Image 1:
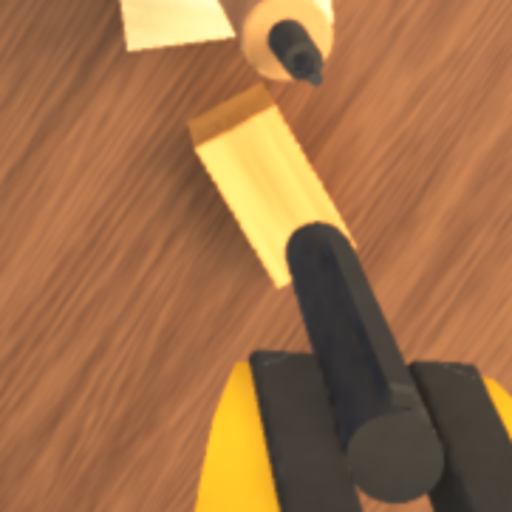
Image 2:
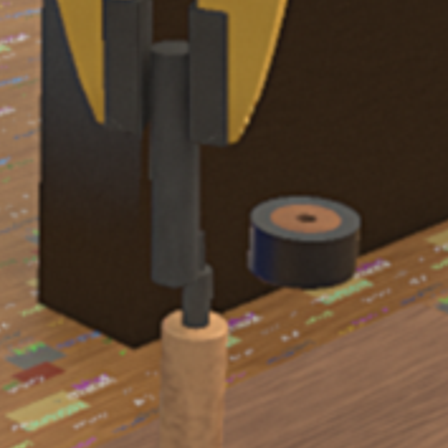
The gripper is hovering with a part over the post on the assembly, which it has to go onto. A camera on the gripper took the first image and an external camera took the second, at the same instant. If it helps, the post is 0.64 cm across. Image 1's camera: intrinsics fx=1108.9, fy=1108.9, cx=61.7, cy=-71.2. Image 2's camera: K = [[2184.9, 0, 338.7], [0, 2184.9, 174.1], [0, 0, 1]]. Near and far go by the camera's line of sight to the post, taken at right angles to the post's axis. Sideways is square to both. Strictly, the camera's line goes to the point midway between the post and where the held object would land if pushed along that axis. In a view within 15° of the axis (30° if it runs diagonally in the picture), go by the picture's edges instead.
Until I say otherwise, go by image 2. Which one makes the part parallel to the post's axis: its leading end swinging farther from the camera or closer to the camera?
Farther
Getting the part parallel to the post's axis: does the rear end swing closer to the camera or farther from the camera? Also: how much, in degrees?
Closer, 3 degrees
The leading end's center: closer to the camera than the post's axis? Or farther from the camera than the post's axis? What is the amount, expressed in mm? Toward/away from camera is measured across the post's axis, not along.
Closer, 24.4 mm
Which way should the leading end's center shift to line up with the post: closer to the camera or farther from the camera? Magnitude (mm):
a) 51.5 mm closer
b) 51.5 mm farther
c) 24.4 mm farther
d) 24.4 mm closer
c
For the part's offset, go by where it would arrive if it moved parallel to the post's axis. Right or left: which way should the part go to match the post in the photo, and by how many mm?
Right, 4.5 mm
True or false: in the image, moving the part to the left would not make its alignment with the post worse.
False
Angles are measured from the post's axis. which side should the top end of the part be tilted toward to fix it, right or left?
right
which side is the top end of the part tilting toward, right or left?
left
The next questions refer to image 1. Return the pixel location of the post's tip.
(315, 79)
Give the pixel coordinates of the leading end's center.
(317, 252)
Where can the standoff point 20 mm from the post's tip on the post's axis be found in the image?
(350, 130)
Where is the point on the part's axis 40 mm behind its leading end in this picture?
(377, 412)
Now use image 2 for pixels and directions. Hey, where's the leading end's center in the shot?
(175, 278)
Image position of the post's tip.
(199, 232)
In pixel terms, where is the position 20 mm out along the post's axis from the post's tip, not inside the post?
(203, 144)
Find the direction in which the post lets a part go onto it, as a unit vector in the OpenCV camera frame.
[-0.06, 0.93, 0.37]
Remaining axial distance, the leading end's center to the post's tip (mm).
0.4 mm
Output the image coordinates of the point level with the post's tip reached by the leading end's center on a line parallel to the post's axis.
(175, 280)
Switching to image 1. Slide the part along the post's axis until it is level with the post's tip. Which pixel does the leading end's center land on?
(316, 250)
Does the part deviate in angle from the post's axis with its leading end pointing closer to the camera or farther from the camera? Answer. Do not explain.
Farther
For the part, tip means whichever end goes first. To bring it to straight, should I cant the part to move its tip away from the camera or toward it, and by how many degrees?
Tip toward the camera, 3°
